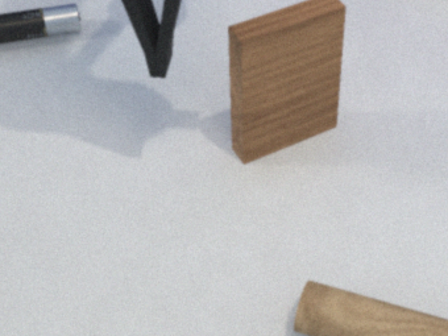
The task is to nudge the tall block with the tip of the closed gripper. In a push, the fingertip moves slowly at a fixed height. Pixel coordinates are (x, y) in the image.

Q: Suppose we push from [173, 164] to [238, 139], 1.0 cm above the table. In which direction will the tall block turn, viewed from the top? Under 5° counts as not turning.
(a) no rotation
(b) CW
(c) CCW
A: a
